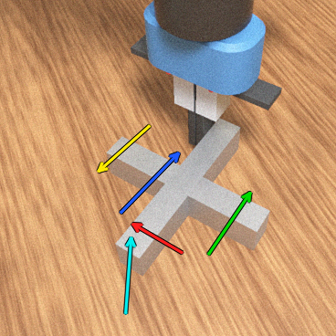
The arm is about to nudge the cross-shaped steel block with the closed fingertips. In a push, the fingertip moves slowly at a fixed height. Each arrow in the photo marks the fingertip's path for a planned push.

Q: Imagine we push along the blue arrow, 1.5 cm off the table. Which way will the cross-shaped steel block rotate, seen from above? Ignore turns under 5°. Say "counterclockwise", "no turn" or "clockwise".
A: clockwise
